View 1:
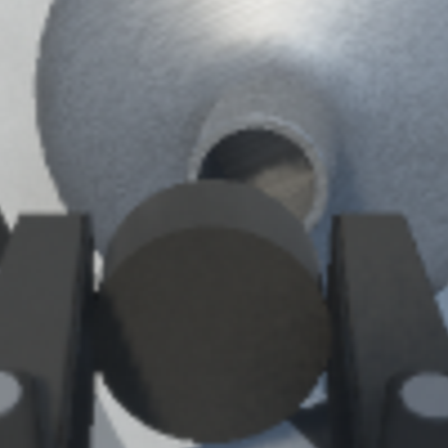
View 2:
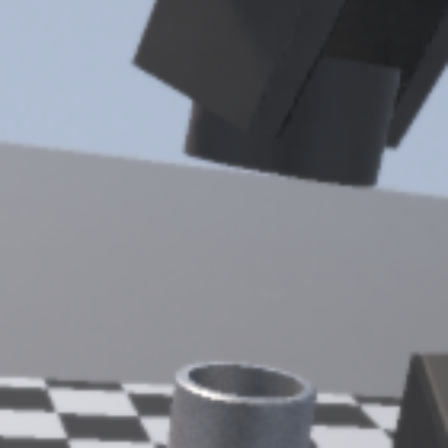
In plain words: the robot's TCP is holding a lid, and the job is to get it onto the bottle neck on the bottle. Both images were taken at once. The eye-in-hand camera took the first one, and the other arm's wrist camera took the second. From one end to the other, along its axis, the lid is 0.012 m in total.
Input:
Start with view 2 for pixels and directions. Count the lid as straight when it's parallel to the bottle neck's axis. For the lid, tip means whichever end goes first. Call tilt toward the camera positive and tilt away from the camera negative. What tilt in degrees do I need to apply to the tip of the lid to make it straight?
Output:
-6°

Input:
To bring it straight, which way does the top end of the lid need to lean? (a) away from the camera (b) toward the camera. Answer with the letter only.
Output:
b

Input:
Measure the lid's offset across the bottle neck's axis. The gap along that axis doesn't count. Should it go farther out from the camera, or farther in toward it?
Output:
Farther out from the camera, 2.3 mm.

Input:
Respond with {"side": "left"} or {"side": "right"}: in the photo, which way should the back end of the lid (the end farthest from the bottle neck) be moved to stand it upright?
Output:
{"side": "left"}

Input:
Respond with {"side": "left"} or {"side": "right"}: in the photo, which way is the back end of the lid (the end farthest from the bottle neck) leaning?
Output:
{"side": "right"}
